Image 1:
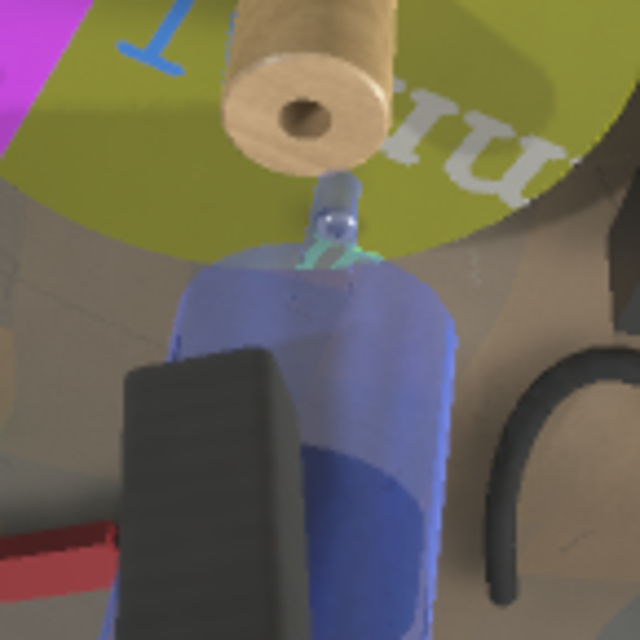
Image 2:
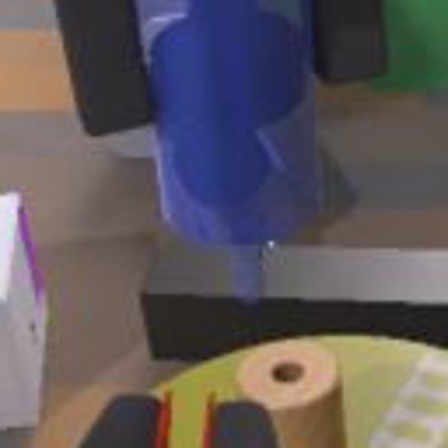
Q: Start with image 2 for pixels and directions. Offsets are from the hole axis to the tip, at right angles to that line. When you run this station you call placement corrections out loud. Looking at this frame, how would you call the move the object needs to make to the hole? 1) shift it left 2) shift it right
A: 2
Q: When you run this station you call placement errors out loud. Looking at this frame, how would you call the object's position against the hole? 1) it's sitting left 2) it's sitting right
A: 1
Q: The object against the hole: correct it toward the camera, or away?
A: toward the camera
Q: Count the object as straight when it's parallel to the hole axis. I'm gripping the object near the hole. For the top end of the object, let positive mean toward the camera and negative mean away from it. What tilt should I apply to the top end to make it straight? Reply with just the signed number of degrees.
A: -3
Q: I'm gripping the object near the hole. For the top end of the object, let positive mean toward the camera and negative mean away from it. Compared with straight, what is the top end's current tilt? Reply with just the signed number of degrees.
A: 3
